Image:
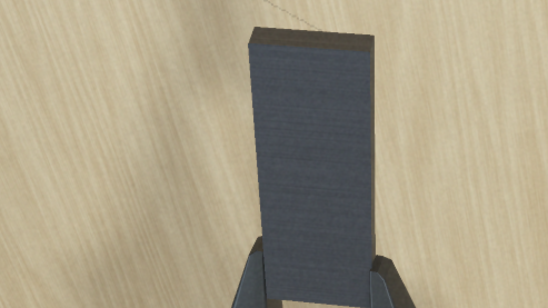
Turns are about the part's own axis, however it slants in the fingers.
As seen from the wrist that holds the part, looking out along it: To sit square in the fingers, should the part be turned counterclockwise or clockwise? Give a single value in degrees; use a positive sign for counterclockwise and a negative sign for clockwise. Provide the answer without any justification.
8

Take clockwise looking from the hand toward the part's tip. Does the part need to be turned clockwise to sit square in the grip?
No

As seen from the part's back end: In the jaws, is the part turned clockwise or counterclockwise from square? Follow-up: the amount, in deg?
Clockwise, 8 degrees

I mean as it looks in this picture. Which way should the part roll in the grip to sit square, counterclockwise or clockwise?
Clockwise
